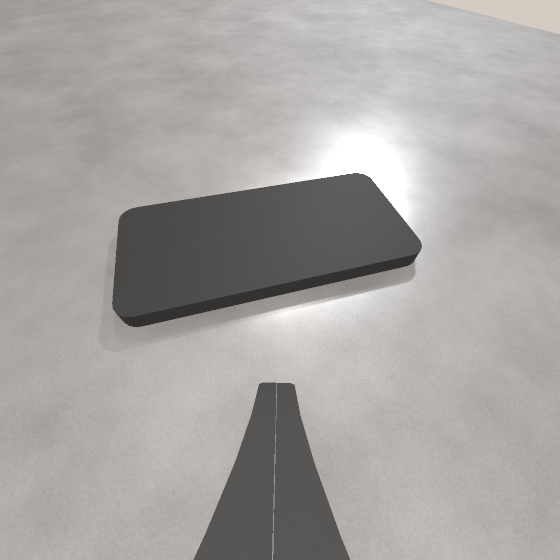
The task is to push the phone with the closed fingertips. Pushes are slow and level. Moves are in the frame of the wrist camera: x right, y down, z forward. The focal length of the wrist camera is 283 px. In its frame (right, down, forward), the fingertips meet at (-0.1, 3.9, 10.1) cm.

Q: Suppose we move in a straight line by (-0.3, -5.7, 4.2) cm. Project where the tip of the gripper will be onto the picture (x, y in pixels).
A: (272, 244)

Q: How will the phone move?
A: It slides along with almost no turn.

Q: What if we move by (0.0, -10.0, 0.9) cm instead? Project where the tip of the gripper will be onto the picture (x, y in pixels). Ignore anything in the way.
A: (276, 121)
